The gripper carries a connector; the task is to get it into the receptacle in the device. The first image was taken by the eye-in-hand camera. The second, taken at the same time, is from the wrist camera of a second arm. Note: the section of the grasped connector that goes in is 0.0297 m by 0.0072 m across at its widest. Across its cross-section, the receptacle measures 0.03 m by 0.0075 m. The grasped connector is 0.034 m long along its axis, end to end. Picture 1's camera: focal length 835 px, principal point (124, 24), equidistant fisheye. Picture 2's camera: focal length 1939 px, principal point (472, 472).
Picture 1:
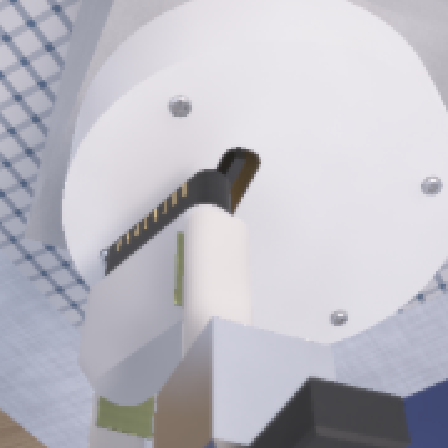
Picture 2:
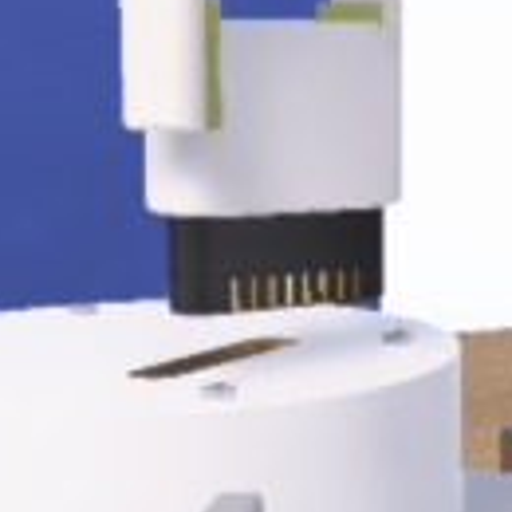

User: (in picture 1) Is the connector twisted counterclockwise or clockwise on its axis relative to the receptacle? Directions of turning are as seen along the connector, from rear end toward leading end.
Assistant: Clockwise

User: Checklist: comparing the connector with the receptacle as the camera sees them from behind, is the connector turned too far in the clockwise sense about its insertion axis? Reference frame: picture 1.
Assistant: Yes

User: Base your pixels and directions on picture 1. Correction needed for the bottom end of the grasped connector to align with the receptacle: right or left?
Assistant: Right

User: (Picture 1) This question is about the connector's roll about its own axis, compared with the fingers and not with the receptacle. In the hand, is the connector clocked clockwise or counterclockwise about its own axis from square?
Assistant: Clockwise

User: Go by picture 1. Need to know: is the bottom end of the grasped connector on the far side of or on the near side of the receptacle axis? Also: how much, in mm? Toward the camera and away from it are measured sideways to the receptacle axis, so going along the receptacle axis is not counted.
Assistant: 3 mm to the near side

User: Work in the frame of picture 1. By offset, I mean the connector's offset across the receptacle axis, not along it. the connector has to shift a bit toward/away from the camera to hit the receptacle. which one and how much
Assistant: away, 3 mm

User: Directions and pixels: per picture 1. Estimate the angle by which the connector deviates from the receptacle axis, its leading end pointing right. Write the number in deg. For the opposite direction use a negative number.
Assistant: +1.0

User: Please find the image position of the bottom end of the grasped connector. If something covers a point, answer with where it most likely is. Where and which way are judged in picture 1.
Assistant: (166, 220)

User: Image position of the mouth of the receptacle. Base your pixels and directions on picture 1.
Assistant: (215, 208)

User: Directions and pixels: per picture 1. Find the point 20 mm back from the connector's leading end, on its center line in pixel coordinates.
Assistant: (162, 300)

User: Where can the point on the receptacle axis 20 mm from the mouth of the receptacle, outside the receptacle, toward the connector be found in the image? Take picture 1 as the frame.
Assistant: (219, 281)

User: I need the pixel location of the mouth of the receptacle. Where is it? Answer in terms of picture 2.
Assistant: (215, 357)

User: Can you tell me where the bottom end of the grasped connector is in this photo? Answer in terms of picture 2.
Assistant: (280, 304)

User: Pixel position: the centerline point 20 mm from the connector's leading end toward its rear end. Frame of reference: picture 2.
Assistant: (278, 137)

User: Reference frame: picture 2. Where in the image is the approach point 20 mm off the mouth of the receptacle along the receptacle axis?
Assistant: (208, 195)

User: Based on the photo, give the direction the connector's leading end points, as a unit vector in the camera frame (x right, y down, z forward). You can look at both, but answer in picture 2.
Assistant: [-0.01, 0.98, 0.22]

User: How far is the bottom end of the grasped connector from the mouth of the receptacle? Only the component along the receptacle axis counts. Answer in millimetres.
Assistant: 7 mm

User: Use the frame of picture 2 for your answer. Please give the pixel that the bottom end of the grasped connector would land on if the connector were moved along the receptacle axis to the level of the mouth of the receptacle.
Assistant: (282, 362)

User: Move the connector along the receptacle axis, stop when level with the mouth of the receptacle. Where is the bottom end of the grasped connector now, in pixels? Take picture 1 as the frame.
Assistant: (167, 196)

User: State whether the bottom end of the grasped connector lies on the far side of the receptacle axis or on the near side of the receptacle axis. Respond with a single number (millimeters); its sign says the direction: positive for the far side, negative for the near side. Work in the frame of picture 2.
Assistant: -5

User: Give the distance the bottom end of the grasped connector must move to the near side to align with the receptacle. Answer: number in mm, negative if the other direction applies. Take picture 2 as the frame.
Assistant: -5

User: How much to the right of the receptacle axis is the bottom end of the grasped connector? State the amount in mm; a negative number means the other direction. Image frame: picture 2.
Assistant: +8

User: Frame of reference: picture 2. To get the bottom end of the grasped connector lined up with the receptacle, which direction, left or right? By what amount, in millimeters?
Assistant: 8 mm left
